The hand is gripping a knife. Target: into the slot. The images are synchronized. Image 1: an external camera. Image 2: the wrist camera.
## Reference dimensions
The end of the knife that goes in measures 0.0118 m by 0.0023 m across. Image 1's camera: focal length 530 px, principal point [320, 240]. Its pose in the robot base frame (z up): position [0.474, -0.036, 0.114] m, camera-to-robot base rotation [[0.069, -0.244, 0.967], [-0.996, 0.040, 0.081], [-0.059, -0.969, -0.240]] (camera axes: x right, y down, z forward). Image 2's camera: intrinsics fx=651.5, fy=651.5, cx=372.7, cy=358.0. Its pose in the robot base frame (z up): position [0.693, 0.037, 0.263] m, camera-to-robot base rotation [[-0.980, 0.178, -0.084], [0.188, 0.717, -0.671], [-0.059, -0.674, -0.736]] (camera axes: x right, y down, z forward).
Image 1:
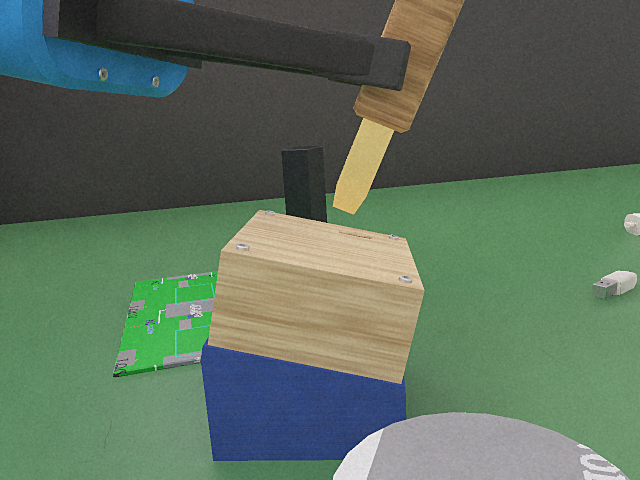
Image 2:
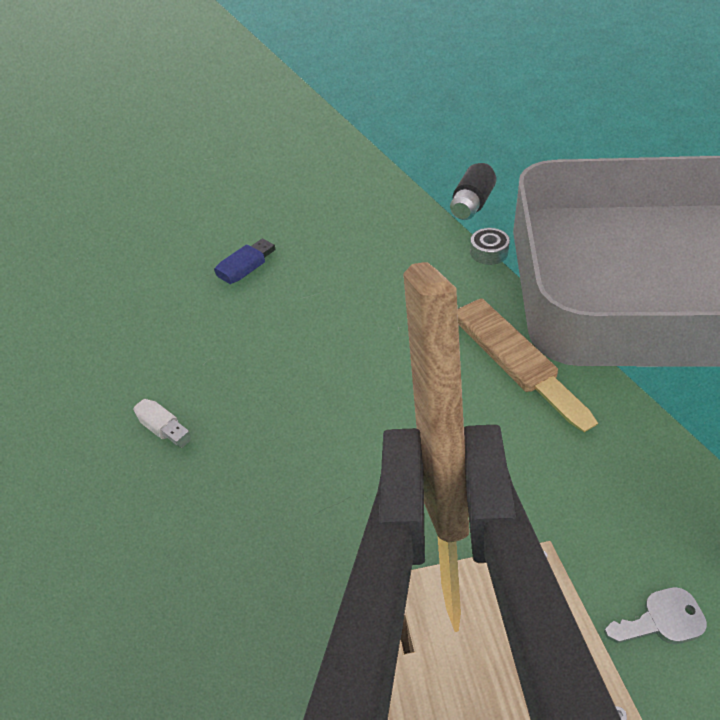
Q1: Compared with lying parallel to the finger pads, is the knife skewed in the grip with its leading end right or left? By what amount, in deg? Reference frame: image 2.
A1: 1° right
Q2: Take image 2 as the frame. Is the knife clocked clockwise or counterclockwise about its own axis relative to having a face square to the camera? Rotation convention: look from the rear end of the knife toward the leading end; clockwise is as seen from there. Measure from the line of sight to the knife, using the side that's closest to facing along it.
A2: counterclockwise
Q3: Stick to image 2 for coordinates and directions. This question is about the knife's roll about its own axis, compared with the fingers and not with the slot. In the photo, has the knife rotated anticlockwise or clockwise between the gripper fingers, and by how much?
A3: It has rotated 14° anticlockwise between the fingers.
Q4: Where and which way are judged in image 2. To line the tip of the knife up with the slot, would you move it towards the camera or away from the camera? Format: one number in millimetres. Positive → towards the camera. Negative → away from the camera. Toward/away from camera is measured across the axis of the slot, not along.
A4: -4.9
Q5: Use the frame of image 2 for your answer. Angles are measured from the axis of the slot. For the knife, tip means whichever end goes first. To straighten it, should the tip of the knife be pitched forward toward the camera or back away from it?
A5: The tip should be pitched back away from the camera.
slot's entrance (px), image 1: [355, 234]
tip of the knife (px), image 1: [343, 210]
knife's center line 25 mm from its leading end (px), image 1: [369, 147]
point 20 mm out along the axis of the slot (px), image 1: [365, 186]
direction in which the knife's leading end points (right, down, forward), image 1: [-0.36, 0.89, 0.28]
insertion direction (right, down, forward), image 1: [-0.18, 0.95, 0.25]
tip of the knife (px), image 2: [452, 620]
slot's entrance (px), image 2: [404, 632]
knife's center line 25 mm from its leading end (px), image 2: [447, 549]
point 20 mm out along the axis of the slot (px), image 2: [399, 590]
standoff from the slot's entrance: 11.6 mm
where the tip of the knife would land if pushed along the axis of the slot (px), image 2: [453, 644]
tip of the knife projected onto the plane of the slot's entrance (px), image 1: [337, 239]
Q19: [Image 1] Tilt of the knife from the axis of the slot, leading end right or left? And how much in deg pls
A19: 11° left
